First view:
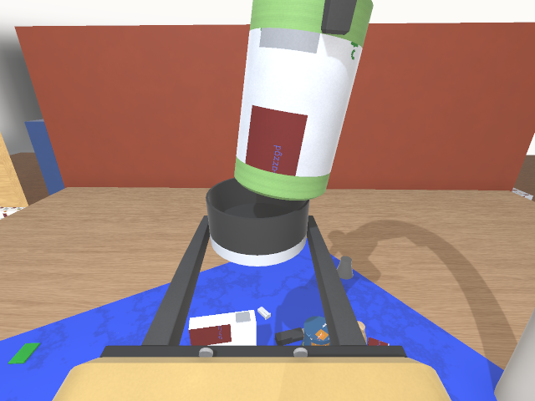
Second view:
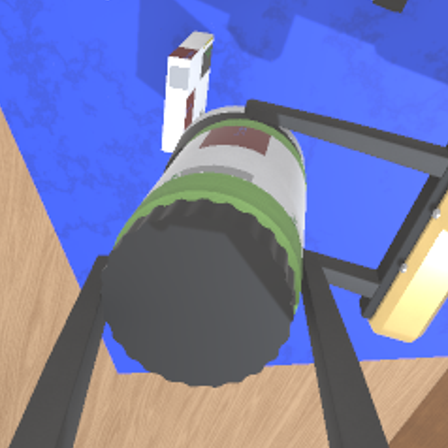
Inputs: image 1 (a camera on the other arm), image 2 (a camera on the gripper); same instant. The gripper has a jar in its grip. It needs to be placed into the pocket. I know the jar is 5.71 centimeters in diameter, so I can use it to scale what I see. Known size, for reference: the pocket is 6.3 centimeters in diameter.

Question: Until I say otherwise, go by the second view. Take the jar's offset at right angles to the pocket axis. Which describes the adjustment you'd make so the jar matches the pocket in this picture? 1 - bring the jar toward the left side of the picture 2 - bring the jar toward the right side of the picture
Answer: 1
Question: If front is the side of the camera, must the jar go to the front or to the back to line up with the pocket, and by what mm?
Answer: To the back, 13 mm.
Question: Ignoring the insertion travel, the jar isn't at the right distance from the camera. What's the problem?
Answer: It's too close to the camera.
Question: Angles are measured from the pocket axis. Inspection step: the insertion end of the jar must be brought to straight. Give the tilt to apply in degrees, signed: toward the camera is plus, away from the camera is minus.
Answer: 9°
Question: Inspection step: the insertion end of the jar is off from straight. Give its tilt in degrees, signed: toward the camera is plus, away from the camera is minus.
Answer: -9°
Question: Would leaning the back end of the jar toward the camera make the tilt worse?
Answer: Yes
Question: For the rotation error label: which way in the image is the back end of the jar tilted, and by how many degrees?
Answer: Left, 2°
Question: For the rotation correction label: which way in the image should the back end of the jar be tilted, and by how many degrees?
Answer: Right, 2°
